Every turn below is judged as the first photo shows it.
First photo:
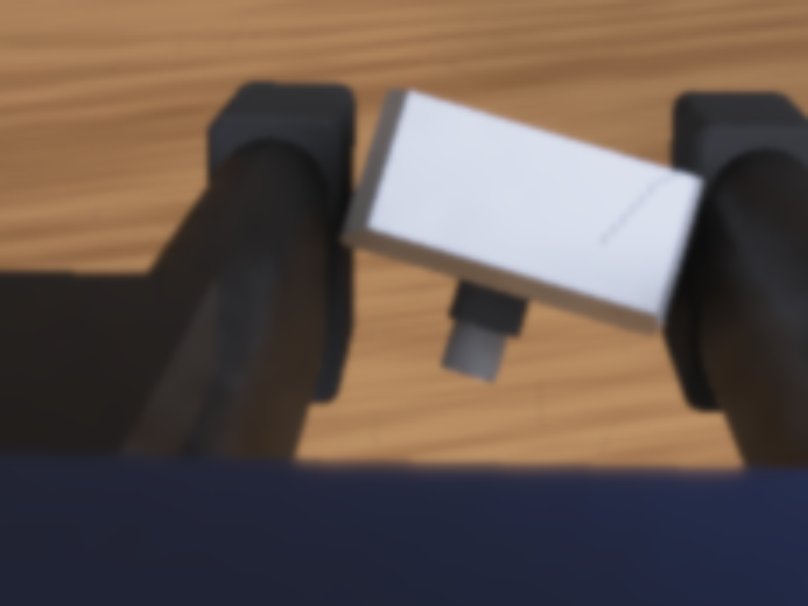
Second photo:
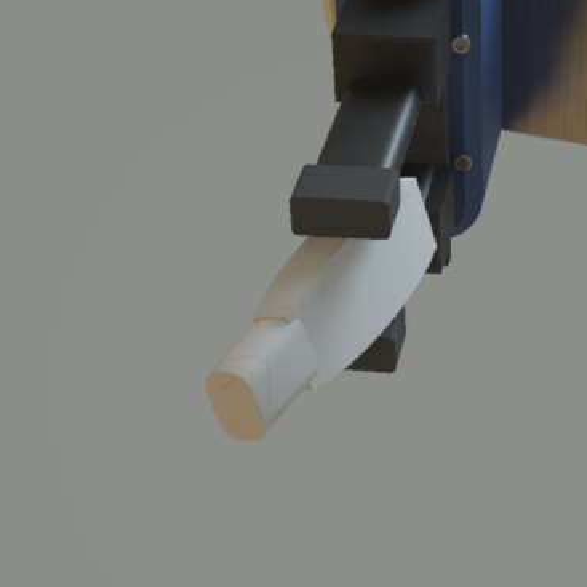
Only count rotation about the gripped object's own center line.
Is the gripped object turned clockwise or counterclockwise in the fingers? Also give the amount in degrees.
16° clockwise
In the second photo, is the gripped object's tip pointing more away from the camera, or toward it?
Toward
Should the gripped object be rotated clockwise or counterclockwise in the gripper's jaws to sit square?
Counterclockwise
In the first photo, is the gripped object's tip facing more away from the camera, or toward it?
Away
